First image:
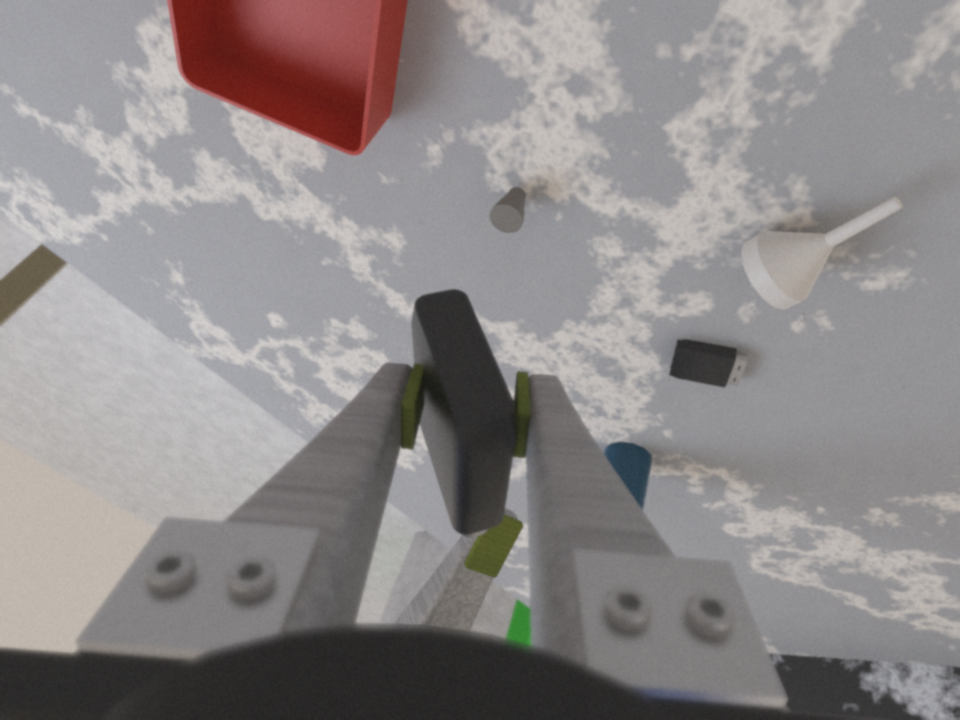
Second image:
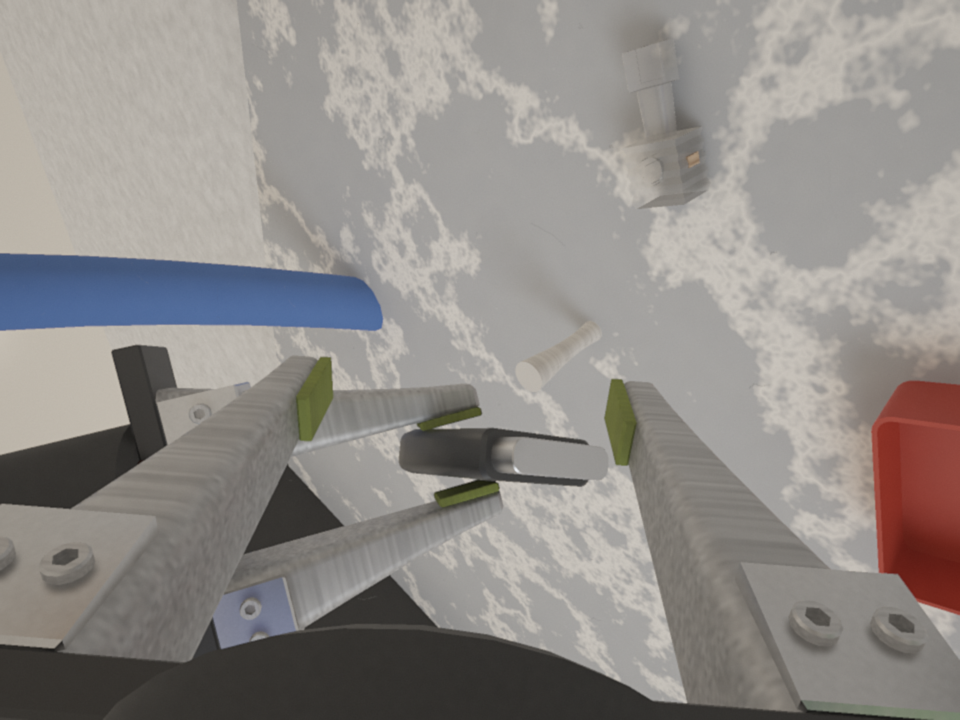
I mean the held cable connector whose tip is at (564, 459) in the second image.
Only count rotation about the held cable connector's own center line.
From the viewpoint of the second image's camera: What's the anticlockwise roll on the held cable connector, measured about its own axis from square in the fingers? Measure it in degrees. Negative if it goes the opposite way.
-22

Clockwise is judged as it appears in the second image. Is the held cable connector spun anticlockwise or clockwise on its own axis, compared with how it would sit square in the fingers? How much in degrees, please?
22° clockwise

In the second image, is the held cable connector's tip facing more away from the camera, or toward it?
Toward
